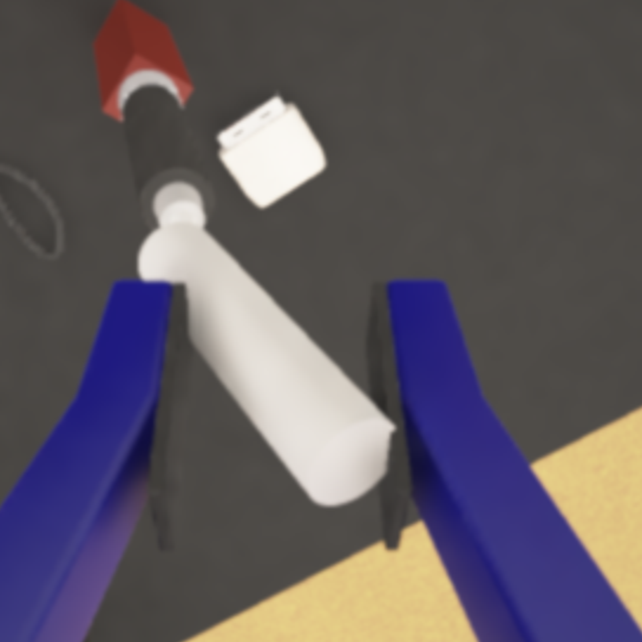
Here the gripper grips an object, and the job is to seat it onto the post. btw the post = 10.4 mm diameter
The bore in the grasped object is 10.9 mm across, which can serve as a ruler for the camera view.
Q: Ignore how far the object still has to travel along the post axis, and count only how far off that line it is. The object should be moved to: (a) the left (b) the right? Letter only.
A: b

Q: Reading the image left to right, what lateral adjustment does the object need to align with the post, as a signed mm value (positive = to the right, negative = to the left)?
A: +3.1 mm

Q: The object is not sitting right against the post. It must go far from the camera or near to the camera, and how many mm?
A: Far from the camera, by 9.7 mm.

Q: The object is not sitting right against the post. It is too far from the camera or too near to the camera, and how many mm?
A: Too near to the camera, by 9.7 mm.

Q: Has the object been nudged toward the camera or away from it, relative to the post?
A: Toward it

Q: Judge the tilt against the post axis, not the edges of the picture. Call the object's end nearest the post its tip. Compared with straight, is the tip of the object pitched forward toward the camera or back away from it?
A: The tip is pitched forward toward the camera.

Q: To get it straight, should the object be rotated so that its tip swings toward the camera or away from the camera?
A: Away from the camera

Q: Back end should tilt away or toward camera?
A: toward

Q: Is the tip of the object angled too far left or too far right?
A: Too far left

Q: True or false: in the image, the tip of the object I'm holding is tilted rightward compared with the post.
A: False
